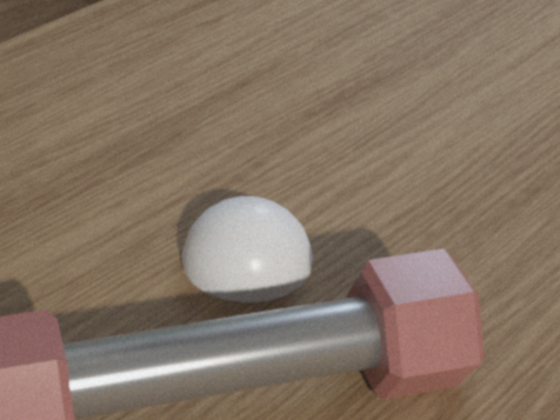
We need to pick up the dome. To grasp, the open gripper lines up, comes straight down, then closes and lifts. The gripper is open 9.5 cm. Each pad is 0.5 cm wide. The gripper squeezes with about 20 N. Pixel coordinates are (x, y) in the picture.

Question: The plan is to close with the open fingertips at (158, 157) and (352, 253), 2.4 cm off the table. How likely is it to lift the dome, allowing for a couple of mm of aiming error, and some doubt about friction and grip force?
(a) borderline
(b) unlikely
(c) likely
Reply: b
